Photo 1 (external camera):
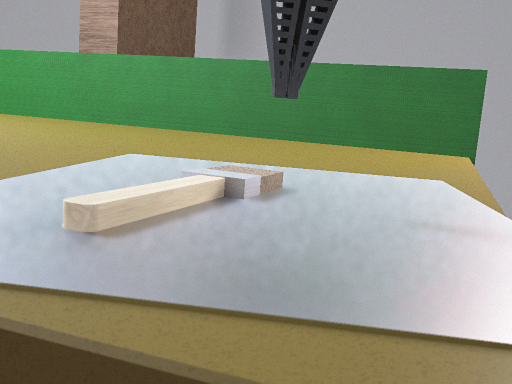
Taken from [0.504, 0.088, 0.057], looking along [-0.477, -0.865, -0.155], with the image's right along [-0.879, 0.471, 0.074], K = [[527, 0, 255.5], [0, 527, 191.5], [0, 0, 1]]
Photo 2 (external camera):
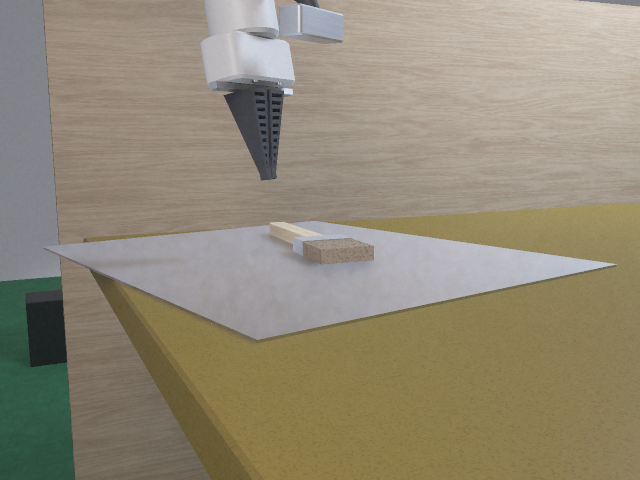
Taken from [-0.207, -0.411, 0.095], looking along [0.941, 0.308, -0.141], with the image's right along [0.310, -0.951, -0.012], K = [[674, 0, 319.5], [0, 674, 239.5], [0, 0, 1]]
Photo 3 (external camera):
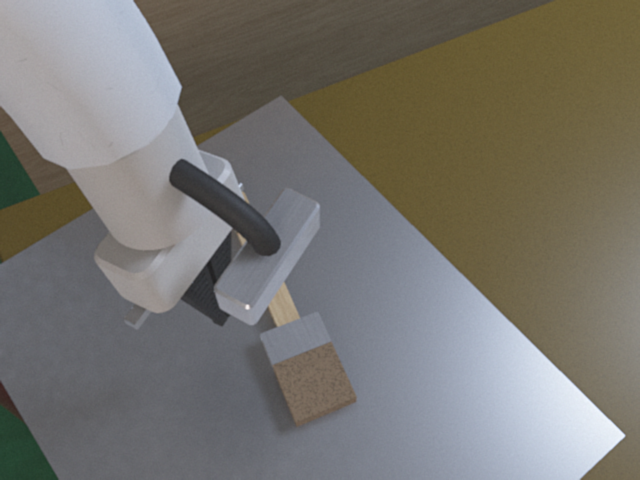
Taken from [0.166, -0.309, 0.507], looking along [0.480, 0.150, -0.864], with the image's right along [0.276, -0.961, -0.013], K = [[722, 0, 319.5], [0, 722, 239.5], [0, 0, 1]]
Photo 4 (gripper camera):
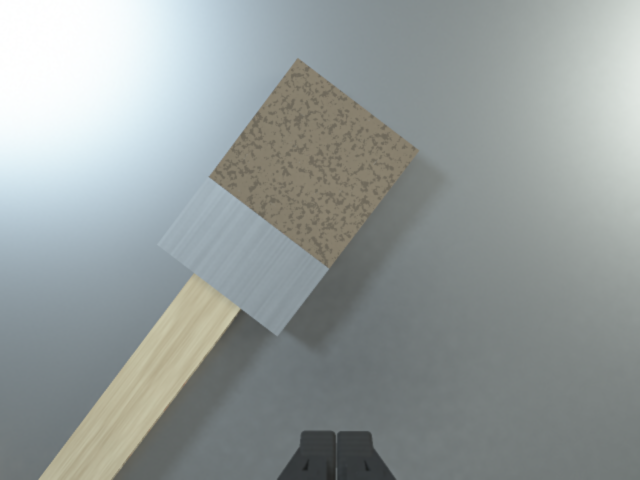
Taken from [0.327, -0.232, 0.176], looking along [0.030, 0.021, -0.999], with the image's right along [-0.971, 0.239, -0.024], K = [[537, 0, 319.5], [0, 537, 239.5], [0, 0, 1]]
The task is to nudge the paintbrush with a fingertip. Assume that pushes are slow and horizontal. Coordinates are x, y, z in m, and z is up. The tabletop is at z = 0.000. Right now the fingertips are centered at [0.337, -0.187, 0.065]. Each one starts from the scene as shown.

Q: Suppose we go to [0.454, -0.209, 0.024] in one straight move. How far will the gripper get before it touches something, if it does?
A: All the way

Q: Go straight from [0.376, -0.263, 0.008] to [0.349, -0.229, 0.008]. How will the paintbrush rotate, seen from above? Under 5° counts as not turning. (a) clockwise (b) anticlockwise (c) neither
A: a

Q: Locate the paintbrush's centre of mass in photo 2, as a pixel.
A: [314, 242]

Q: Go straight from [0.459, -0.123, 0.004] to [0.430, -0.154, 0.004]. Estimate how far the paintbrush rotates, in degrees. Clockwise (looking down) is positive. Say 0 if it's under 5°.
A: 0

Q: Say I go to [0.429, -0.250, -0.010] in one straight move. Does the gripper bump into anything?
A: Yes

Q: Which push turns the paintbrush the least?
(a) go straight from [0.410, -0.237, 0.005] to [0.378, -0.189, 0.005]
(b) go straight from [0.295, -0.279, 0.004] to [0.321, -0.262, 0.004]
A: (b)

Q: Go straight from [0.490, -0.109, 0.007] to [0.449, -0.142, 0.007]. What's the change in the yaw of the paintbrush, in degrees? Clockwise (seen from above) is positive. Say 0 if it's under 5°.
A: 0

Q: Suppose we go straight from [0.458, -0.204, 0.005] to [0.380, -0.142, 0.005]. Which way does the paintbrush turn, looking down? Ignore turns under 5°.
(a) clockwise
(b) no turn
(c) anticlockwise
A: c

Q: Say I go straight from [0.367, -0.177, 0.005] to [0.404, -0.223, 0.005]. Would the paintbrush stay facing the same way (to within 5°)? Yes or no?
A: No

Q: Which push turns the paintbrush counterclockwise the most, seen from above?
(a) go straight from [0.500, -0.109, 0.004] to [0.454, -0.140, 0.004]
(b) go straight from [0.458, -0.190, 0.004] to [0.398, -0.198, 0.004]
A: (b)
